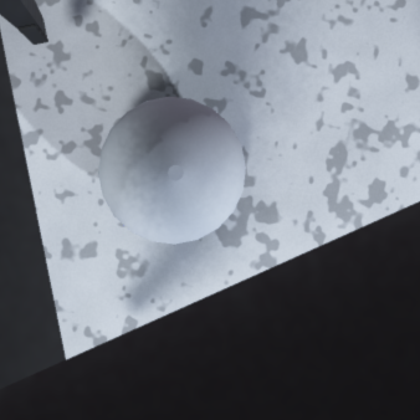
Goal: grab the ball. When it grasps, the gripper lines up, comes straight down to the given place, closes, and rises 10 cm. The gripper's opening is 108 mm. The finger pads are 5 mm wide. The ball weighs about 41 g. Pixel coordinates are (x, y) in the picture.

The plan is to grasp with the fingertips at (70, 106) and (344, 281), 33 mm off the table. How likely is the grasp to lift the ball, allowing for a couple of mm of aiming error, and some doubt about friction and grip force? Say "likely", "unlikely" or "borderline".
borderline
